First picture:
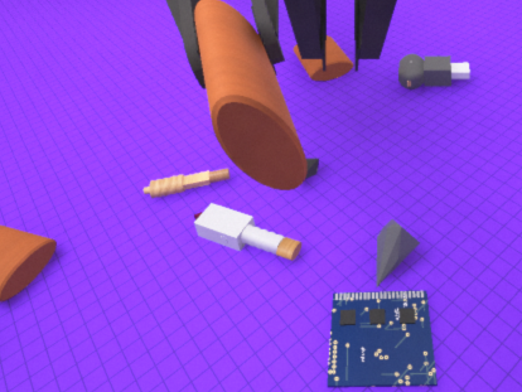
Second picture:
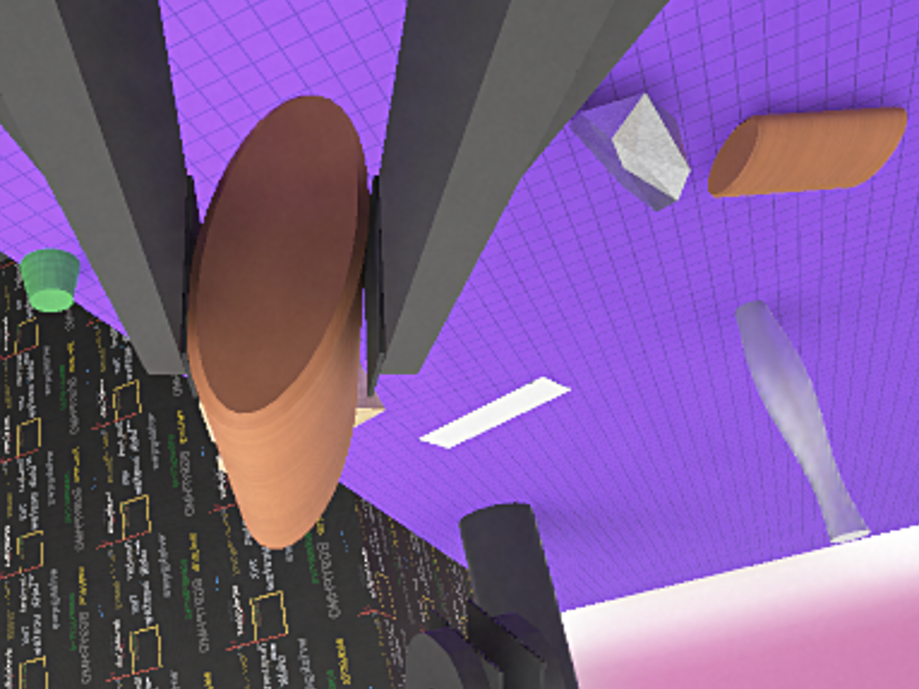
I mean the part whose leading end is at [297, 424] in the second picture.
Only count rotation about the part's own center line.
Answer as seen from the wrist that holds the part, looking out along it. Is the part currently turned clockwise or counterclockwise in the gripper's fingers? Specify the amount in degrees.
12 degrees clockwise

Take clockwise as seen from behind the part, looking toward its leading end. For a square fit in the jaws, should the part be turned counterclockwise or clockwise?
Counterclockwise
